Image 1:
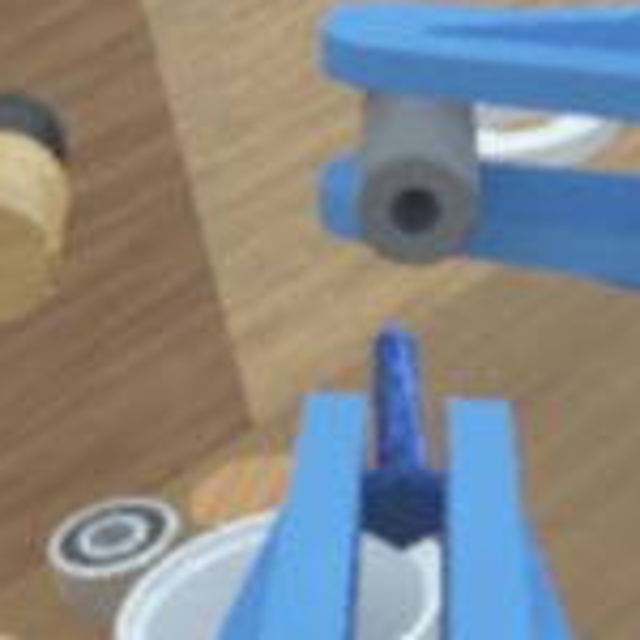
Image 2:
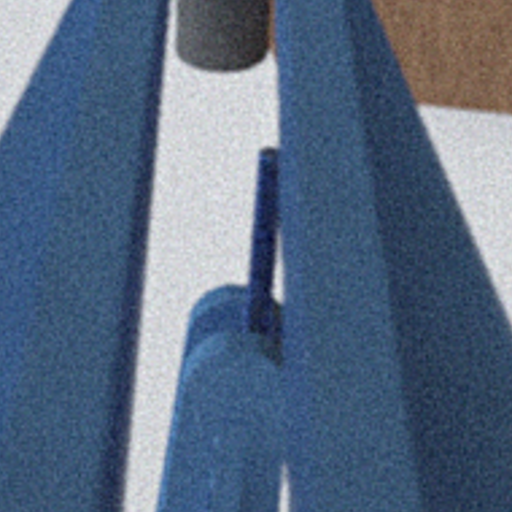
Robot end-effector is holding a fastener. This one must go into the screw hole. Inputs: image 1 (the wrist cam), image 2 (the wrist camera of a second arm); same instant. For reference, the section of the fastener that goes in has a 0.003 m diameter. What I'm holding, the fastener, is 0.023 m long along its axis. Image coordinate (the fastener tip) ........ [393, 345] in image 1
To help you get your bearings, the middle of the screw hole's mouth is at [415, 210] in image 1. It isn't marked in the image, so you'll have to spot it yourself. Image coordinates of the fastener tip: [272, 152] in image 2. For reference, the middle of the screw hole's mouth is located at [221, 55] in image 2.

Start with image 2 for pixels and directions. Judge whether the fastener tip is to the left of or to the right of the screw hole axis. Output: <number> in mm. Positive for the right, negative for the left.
5
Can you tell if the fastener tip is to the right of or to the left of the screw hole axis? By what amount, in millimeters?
Right, 5 mm
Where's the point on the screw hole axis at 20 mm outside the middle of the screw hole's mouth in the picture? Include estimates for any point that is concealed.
[215, 238]
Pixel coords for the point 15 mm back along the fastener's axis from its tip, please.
[260, 286]
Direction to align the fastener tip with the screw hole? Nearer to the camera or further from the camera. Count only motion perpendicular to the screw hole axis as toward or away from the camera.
Nearer
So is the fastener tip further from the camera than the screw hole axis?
Yes
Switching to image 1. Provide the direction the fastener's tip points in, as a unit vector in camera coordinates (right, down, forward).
[-0.04, -0.53, 0.85]
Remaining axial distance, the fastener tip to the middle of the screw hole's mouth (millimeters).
11 mm
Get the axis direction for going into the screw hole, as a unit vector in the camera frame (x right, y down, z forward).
[0.01, -0.55, 0.83]
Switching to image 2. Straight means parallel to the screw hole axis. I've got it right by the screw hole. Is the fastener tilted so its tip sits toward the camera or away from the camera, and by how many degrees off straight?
Tip away from the camera, 3°
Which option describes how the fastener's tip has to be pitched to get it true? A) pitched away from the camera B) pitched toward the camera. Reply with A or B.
B
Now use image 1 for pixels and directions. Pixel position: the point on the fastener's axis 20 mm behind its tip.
[401, 487]
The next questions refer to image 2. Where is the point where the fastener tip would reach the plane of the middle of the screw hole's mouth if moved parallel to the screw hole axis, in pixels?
[277, 52]
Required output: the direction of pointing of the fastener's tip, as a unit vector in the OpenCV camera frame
[0.08, -0.95, -0.30]
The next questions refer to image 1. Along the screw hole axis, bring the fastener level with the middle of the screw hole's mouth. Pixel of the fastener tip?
[397, 278]
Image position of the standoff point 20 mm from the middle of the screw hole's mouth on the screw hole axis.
[409, 338]
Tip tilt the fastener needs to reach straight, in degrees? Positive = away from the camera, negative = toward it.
-2°
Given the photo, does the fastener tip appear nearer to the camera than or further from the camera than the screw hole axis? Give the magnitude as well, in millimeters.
Further, 5 mm
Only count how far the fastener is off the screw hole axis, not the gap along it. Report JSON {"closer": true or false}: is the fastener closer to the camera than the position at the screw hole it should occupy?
{"closer": false}
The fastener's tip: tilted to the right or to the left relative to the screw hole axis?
Left
